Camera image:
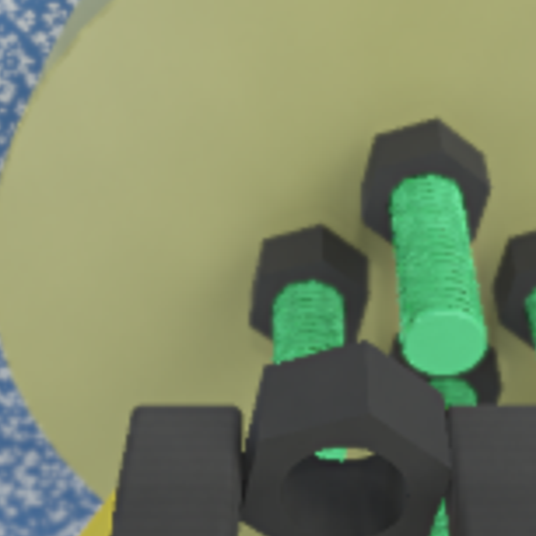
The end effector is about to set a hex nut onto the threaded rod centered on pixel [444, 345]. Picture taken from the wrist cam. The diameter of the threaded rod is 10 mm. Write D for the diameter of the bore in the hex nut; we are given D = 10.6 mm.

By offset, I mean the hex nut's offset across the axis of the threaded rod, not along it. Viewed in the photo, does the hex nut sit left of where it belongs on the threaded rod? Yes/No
Yes

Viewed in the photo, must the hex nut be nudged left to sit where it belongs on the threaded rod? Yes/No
No

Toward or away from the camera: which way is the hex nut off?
Toward the camera

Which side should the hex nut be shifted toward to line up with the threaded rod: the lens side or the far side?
the far side
